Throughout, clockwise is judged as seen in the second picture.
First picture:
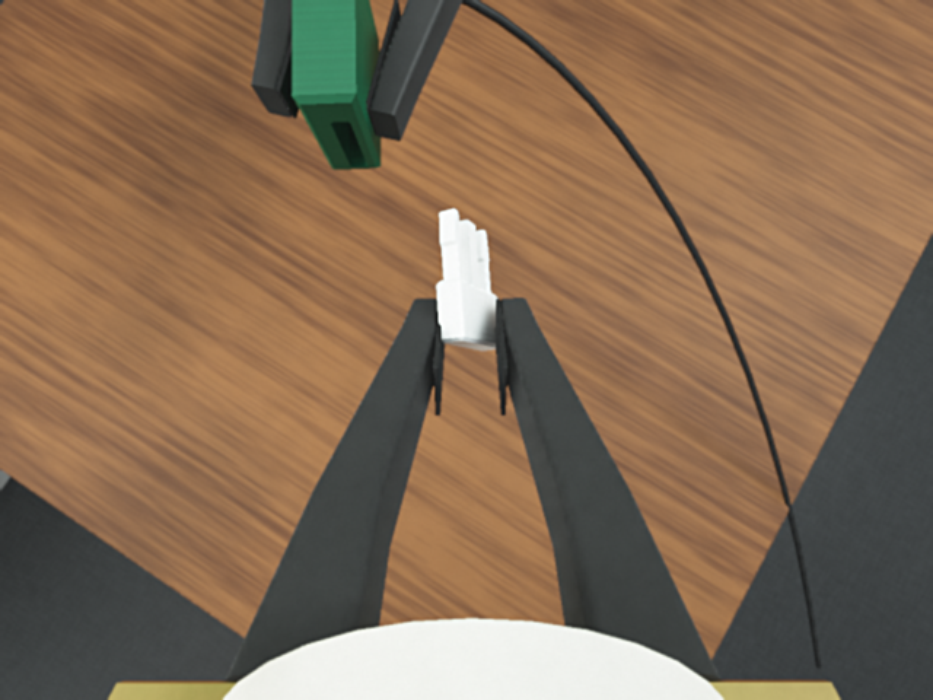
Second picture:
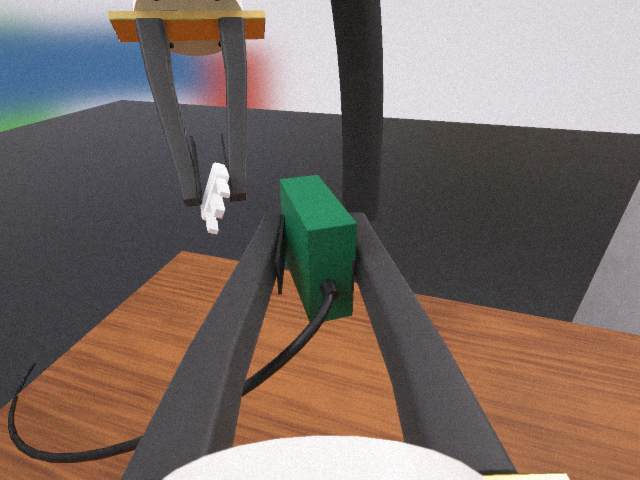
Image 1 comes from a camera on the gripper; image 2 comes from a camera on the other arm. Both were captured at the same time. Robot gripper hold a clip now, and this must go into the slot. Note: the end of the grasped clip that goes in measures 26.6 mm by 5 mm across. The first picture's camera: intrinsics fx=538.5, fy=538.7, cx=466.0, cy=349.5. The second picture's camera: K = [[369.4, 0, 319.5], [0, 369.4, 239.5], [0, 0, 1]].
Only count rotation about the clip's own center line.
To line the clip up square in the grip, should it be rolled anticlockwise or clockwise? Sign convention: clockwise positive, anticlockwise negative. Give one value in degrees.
-24
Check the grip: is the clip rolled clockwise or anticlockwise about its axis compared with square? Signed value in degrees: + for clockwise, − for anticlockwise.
24
